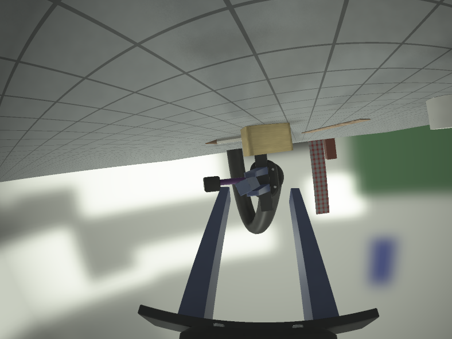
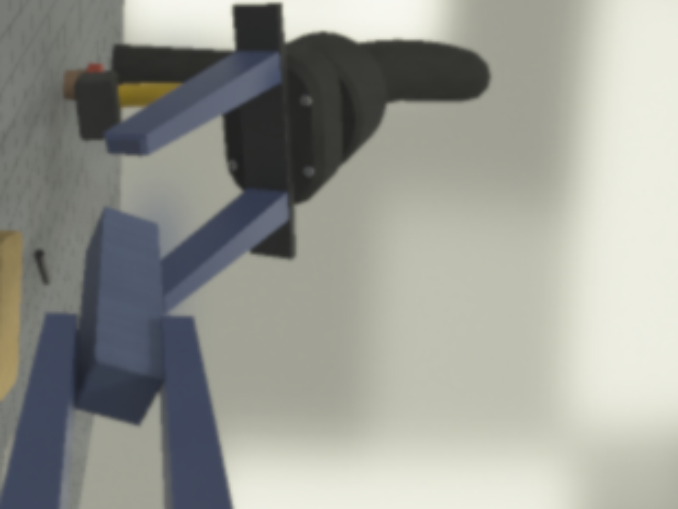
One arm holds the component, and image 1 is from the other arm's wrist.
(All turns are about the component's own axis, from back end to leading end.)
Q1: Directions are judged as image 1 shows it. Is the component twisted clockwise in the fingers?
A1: No
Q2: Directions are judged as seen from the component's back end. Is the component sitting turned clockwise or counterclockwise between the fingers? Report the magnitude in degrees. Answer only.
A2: Clockwise, 19.2 degrees
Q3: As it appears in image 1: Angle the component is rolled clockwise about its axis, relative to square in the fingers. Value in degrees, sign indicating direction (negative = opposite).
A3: -19.2
